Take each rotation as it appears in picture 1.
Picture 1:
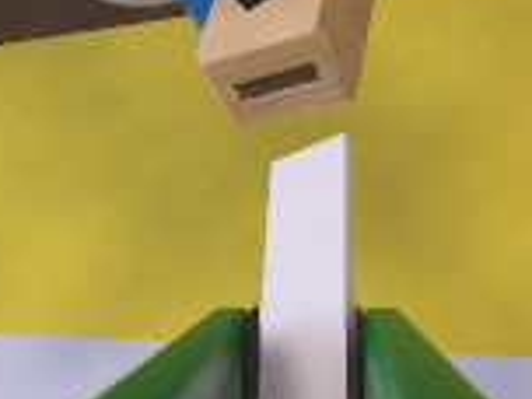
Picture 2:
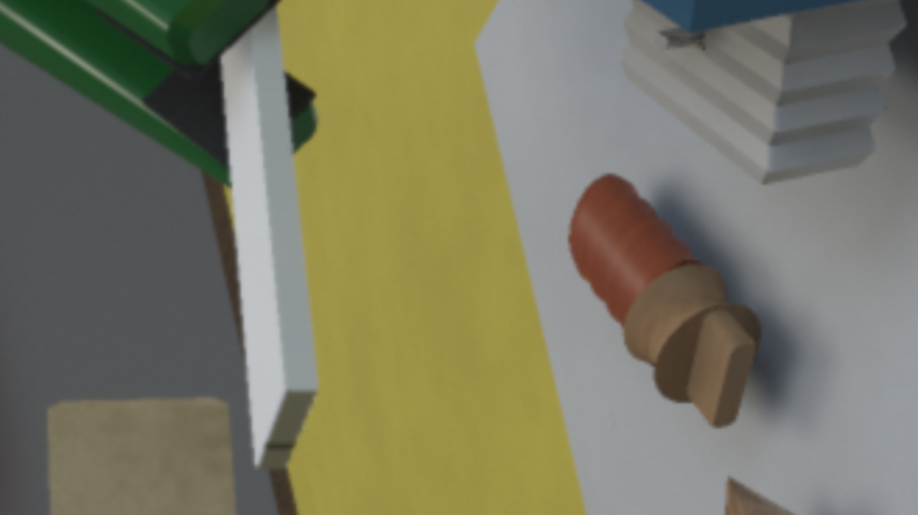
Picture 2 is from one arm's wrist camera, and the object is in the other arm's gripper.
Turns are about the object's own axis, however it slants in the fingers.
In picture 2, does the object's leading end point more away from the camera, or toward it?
Toward
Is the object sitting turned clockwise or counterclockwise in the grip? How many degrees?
Counterclockwise, 27°
